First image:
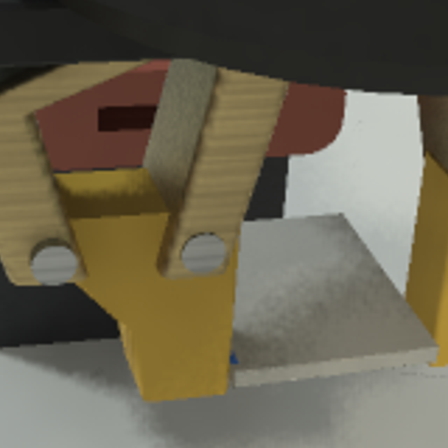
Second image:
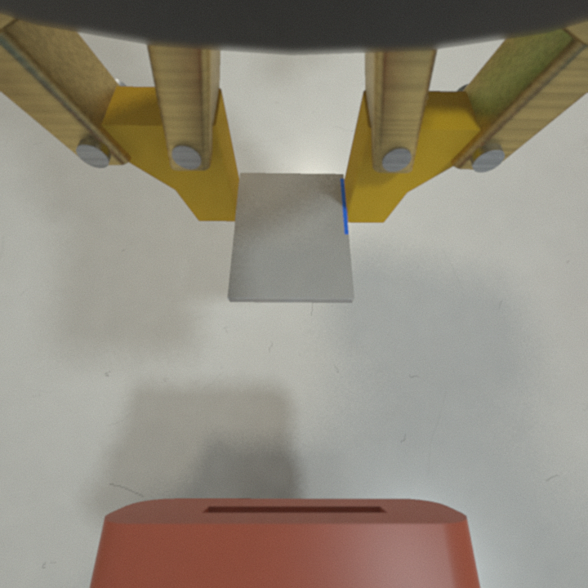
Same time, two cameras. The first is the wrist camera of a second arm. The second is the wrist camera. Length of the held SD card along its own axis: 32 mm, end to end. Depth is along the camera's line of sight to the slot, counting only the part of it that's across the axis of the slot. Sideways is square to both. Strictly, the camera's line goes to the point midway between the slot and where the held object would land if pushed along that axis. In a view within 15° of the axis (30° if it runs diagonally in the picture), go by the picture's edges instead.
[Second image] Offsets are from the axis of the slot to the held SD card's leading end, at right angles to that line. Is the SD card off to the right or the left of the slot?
It's off to the left.
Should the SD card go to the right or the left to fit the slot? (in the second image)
It should go to the right.
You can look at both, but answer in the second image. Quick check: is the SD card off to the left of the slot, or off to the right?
It's off to the left.
